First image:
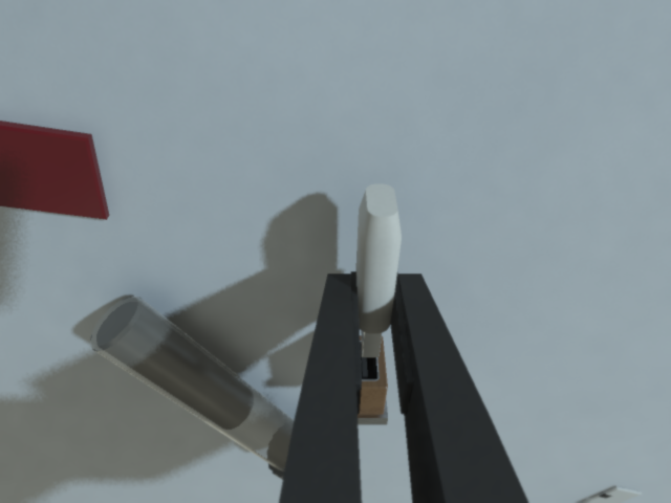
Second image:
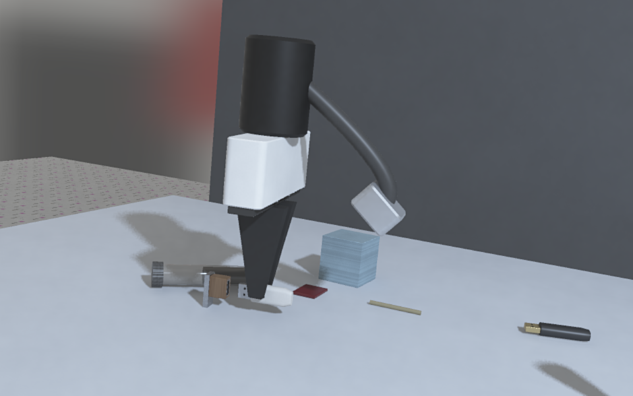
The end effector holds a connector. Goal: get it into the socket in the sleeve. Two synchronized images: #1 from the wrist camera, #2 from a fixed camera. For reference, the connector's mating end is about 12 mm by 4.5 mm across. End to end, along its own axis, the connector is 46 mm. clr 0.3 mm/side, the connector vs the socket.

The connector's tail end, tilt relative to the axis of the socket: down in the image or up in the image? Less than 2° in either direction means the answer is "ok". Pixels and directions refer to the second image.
ok

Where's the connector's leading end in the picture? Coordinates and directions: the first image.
[369, 338]

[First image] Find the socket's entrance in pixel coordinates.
[367, 359]

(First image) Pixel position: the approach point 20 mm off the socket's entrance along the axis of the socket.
[371, 315]

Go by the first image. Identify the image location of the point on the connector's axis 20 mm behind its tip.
[373, 288]

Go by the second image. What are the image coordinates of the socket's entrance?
[227, 287]

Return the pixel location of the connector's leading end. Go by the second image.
[239, 289]

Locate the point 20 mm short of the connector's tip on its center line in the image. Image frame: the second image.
[261, 293]

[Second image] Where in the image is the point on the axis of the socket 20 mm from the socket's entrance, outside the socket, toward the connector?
[250, 291]

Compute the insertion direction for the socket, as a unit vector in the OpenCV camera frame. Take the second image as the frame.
[-0.97, -0.13, 0.22]

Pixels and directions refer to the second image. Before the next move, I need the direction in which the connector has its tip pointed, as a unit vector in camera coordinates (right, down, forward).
[-0.97, -0.13, 0.22]

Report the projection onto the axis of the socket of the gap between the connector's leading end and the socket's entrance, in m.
0.010

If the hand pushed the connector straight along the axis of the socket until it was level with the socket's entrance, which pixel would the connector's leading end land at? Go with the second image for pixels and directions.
[227, 287]

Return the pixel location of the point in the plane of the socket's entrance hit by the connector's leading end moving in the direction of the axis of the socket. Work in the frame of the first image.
[367, 359]

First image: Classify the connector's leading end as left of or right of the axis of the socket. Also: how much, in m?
0.000 m
